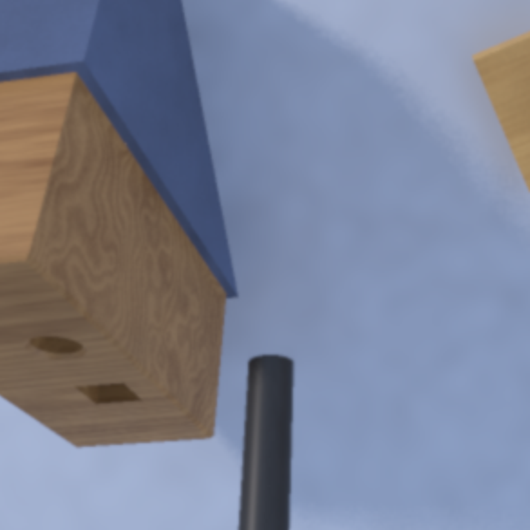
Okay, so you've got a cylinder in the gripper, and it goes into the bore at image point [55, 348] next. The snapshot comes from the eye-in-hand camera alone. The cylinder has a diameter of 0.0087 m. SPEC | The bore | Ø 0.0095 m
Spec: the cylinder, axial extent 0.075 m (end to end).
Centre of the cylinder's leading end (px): (271, 362)
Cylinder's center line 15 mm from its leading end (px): (267, 446)
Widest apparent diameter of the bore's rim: 53 px
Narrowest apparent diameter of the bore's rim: 19 px
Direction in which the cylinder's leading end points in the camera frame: [-0.01, -0.79, 0.61]
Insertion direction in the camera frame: [-0.01, -0.78, 0.63]
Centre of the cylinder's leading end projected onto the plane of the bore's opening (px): (271, 355)
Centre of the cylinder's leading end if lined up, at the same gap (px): (54, 355)

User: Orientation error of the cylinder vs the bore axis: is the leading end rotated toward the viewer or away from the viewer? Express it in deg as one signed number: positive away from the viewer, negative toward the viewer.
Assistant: -1

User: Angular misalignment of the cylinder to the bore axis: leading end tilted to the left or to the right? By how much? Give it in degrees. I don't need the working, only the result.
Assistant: 0 deg

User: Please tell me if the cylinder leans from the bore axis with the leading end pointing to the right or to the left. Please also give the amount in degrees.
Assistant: 0 deg

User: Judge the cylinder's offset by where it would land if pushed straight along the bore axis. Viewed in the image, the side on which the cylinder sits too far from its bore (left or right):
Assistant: Right

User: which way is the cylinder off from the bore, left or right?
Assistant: right
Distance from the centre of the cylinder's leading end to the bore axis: 40 mm
